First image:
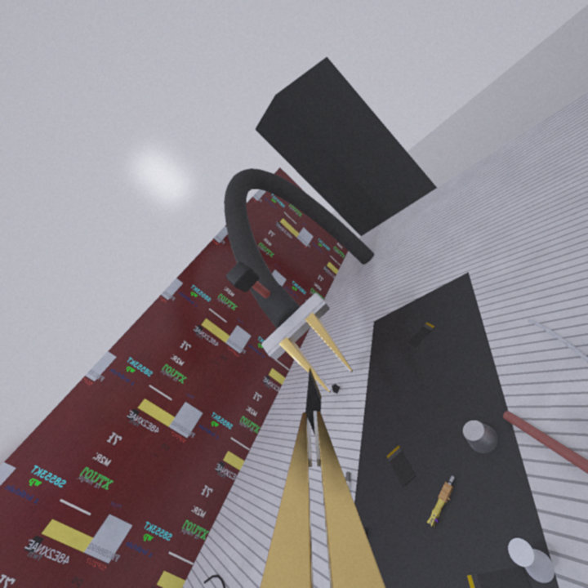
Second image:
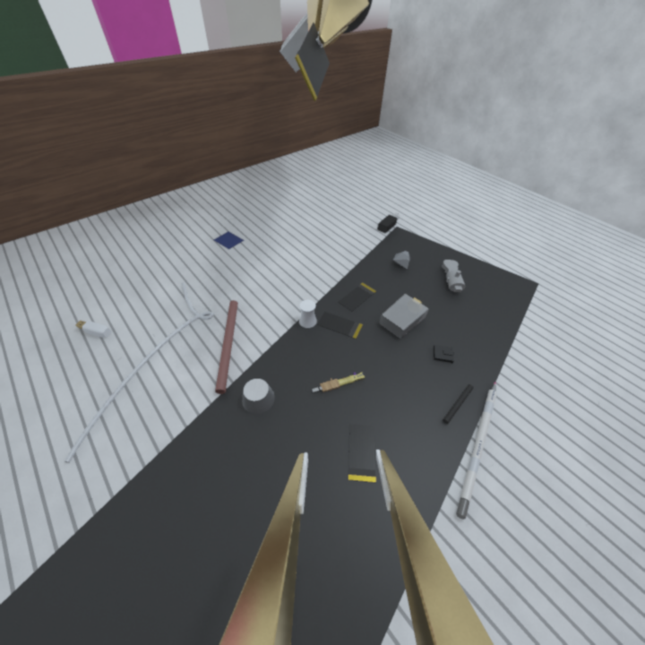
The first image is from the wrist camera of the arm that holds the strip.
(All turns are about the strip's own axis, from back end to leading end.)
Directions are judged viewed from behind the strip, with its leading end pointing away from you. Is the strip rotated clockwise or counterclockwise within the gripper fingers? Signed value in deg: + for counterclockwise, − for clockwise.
17
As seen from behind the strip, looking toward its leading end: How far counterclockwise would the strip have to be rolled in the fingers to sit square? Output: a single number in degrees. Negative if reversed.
-17
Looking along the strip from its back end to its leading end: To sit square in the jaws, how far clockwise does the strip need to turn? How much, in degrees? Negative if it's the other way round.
17
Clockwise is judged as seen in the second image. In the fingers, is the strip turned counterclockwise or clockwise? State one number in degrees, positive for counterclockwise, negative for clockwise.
-17
